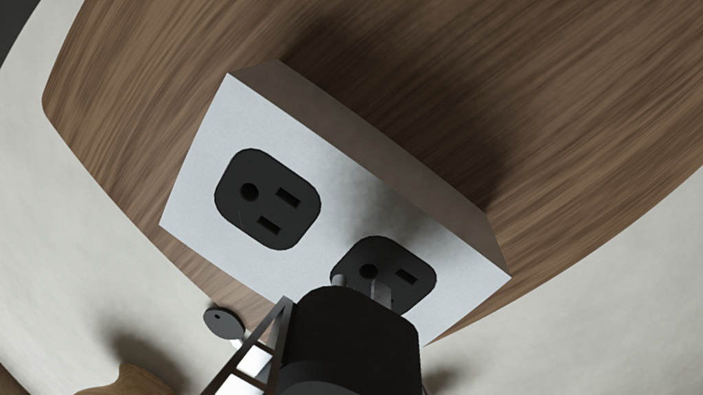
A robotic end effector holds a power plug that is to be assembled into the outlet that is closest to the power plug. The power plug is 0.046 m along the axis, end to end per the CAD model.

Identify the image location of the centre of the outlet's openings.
(383, 280)

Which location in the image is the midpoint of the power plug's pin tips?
(355, 288)

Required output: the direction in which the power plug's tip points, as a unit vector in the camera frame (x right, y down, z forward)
[0.09, -0.42, 0.91]

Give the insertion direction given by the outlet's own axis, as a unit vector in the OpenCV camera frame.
[0.12, -0.44, 0.89]

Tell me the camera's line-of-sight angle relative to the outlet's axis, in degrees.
40°

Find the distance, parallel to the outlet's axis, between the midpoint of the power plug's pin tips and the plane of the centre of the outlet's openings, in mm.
9 mm

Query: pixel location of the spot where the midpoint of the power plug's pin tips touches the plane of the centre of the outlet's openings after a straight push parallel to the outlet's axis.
(358, 271)

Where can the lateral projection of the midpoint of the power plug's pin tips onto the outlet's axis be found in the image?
(381, 297)

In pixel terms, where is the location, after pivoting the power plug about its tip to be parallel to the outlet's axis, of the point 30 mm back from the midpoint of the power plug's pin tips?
(342, 366)

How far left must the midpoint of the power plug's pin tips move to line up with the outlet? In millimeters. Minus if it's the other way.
-8

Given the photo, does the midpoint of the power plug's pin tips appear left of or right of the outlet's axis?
left

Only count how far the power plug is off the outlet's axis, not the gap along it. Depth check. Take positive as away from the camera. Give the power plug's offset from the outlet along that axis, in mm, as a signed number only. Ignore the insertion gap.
-3

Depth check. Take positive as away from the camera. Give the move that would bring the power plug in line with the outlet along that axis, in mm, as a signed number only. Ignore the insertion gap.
+3

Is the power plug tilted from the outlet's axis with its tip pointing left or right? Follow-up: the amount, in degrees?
left, 2°

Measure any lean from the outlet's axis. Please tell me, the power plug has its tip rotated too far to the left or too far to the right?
Too far to the left.

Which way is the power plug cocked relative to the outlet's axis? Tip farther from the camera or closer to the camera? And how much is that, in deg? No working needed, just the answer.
farther, 2°

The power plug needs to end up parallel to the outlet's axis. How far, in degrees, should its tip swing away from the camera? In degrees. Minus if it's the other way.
-2
